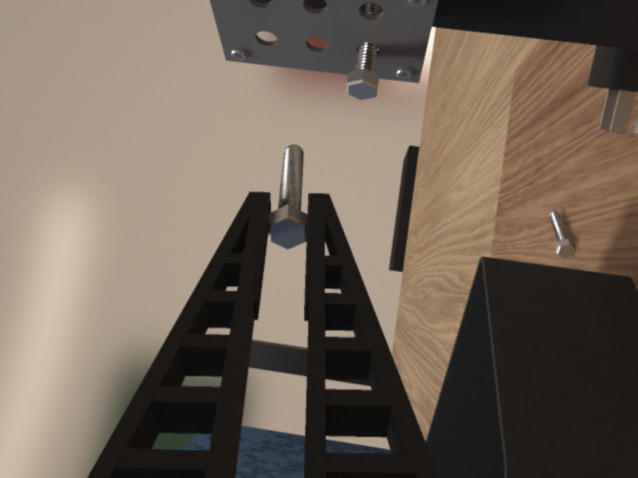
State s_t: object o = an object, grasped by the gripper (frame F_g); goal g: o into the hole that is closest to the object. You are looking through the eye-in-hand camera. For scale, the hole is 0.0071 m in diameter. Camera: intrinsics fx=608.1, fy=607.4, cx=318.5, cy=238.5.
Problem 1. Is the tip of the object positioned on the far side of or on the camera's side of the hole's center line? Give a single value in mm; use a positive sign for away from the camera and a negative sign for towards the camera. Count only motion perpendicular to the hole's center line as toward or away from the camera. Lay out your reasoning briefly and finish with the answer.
Leading end at (293, 152), hole at (316, 44)
Gap along the axis ≈ 38.9 mm
Pushed straight in, it lands at (314, 43)
Its miss has a component of 0.8 px towards the camera
Scale that way ≈ 2.0 px/mm
Offset = 0.8 / 2.0 = 0.4 mm
So: -0.4

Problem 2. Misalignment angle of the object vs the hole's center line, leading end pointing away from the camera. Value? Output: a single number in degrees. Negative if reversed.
34

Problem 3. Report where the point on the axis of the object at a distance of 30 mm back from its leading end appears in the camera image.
(289, 211)

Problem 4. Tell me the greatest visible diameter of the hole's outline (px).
23 px

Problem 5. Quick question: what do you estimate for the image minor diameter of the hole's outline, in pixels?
14 px

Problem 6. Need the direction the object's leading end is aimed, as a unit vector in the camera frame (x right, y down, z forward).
[0.01, -0.61, 0.79]

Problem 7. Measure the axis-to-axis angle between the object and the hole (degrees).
34°
